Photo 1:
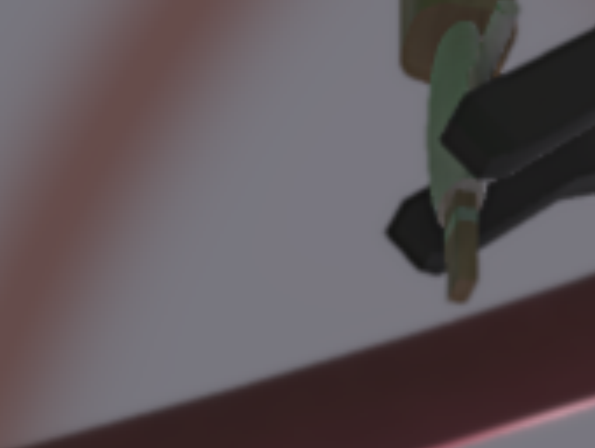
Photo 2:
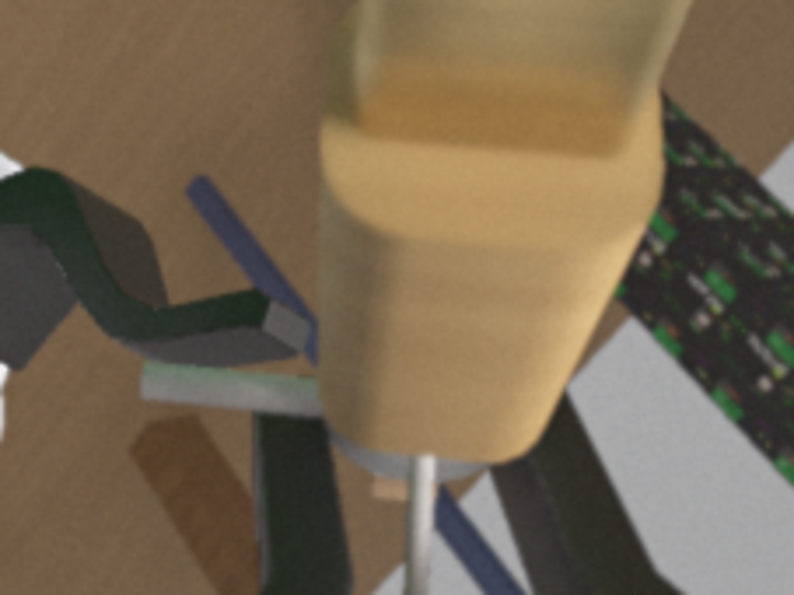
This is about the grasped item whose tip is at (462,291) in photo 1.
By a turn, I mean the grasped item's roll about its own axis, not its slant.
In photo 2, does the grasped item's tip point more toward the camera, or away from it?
Away
